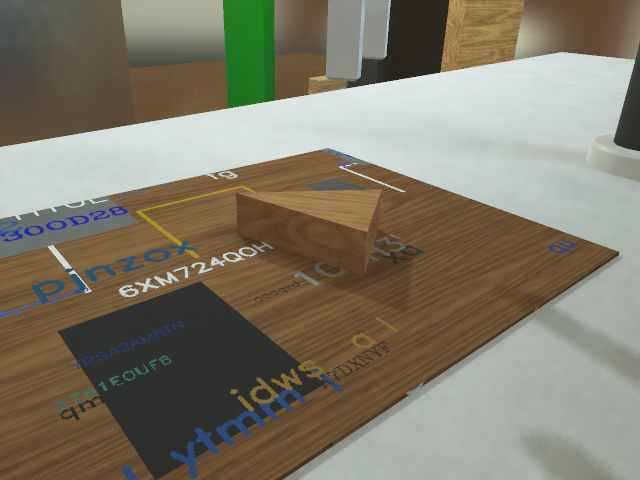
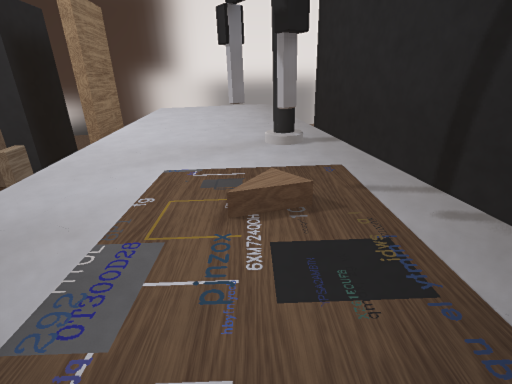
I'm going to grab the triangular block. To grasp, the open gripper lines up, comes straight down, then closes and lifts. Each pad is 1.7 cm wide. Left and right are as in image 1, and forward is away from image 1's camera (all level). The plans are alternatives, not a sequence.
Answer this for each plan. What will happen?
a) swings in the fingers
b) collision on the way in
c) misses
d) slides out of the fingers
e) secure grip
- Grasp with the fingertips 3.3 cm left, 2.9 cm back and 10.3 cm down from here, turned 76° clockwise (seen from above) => b
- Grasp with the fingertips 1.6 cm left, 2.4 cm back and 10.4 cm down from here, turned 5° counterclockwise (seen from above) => e
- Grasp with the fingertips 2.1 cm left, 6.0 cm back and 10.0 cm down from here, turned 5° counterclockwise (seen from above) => b
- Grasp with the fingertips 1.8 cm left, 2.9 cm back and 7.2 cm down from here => c
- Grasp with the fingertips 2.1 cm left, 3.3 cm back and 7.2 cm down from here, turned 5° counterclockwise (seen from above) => c
